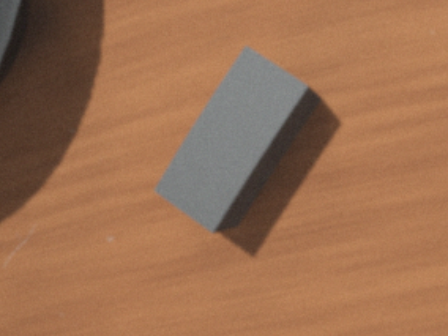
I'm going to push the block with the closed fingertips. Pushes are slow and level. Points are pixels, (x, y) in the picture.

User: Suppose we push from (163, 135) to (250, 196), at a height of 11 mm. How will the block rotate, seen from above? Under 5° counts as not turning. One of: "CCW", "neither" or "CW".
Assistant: CCW
